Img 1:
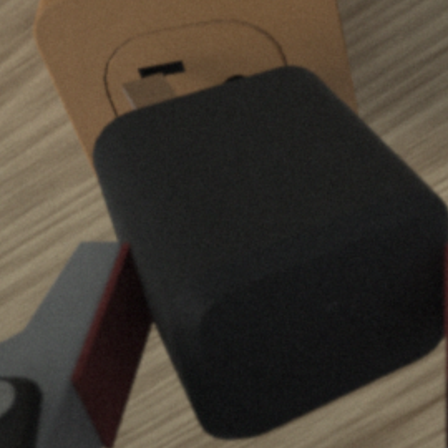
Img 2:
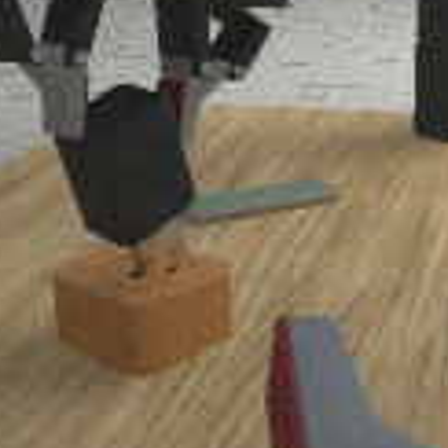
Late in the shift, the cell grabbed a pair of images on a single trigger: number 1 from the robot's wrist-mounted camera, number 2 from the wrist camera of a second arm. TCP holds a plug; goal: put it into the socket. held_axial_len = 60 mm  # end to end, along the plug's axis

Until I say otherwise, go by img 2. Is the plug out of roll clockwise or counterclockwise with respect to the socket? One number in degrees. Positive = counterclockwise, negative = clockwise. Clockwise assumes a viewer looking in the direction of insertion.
-4

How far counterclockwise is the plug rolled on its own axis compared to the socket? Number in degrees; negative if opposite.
-4

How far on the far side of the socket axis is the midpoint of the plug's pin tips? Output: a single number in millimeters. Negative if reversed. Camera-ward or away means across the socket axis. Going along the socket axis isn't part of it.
2.0

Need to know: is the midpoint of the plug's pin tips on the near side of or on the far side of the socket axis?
Far side

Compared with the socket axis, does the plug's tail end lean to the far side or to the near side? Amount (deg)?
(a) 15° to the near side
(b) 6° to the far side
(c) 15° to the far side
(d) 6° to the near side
a

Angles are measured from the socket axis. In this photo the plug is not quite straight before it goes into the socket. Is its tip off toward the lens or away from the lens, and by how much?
Away from the lens, 15°

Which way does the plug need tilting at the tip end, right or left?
Left
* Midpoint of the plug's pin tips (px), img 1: (182, 106)
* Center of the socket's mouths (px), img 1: (203, 95)
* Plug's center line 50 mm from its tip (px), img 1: (303, 280)
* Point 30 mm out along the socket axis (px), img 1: (205, 212)
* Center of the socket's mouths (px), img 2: (148, 269)
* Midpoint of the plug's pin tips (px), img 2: (156, 259)
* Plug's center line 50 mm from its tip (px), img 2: (117, 136)
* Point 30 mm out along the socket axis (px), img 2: (143, 185)
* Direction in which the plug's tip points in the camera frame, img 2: [0.26, 0.80, 0.54]
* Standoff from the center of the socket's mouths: 2.6 mm
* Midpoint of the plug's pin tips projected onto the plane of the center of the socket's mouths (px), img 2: (156, 266)
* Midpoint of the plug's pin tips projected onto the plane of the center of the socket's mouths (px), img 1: (182, 97)
